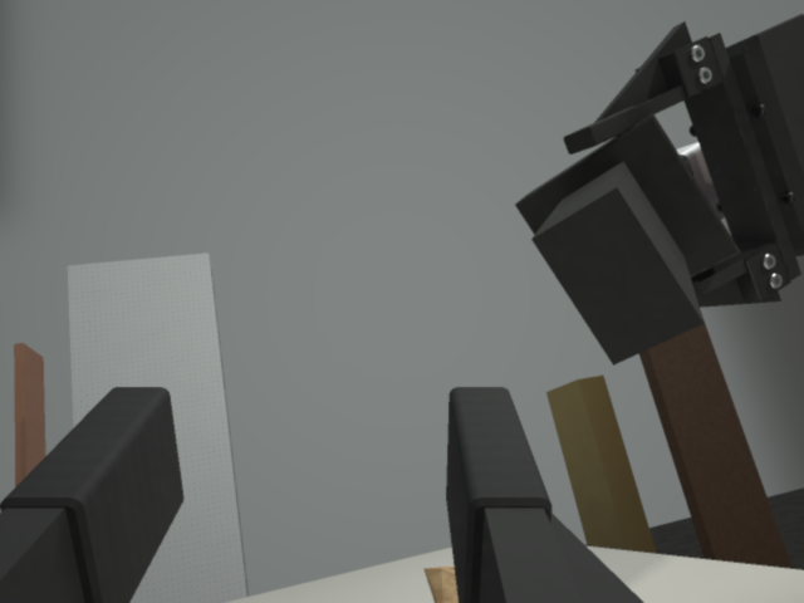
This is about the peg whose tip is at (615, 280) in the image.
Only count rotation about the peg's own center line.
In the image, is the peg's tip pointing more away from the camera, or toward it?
Toward

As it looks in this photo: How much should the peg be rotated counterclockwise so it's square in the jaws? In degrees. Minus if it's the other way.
-11
